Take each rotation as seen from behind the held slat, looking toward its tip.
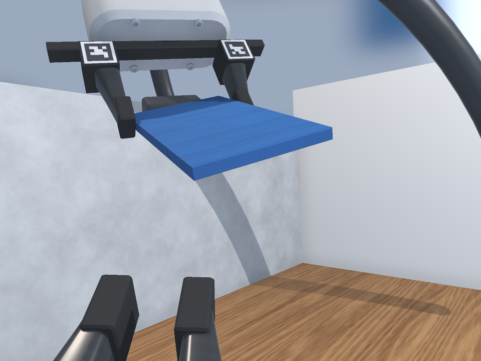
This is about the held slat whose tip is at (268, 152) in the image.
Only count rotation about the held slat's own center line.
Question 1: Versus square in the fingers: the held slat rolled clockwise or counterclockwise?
clockwise
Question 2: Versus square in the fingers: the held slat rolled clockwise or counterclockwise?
clockwise
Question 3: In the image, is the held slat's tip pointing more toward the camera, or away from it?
toward
